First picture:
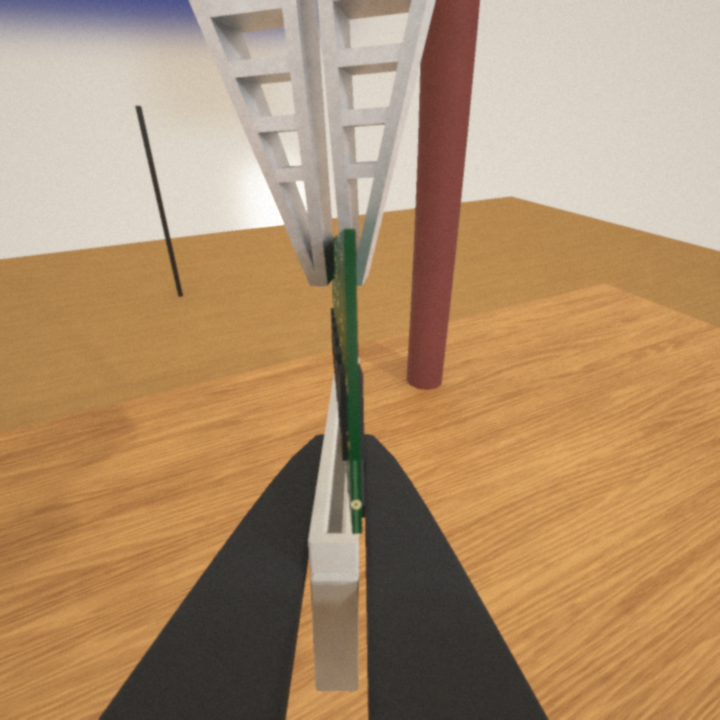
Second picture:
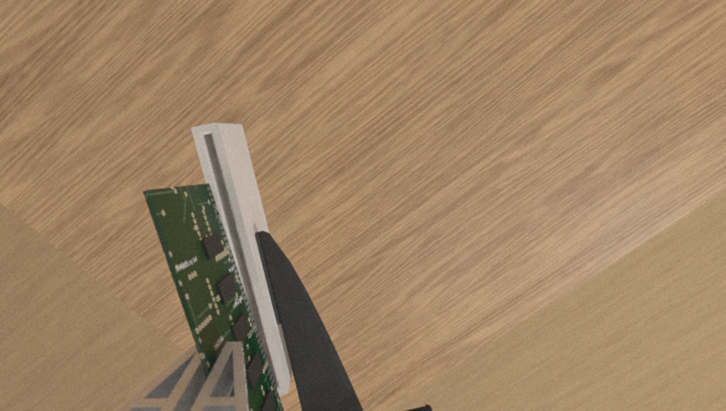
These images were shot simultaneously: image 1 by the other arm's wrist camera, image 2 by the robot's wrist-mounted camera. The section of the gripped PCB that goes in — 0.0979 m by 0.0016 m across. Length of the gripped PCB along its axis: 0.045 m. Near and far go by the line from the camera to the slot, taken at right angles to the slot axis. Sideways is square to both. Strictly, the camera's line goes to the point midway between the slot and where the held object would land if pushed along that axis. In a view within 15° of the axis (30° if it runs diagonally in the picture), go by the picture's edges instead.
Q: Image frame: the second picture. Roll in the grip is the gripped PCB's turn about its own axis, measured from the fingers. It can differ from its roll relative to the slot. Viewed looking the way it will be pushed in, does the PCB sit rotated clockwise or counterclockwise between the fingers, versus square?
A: counterclockwise

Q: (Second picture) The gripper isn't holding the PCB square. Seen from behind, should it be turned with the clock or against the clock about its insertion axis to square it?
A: It should be turned with the clock.

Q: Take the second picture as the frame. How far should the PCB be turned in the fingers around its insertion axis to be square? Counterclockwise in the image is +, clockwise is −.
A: -16°

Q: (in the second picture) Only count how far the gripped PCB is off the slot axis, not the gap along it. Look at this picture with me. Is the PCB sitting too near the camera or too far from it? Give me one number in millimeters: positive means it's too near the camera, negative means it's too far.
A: -11 mm

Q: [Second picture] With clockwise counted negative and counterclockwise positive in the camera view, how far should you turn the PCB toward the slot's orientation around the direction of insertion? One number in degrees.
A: -5°

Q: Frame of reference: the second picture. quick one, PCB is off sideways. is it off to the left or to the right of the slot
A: to the right

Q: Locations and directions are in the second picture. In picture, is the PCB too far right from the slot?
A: Yes

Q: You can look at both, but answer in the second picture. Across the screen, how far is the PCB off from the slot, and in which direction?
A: 11 mm to the right

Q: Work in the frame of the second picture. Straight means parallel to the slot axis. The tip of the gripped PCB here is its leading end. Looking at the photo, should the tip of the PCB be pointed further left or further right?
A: It should be pointed further left.

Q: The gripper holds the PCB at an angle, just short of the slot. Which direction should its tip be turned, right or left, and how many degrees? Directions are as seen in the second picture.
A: Left, 4 degrees

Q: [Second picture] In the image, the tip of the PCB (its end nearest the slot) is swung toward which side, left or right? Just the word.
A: right

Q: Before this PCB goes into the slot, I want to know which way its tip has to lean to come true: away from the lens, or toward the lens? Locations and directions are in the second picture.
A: Toward the lens

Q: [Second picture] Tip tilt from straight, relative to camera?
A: 3° away from the camera.

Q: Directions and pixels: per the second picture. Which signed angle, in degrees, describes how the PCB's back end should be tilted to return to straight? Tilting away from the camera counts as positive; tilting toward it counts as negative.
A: +3°
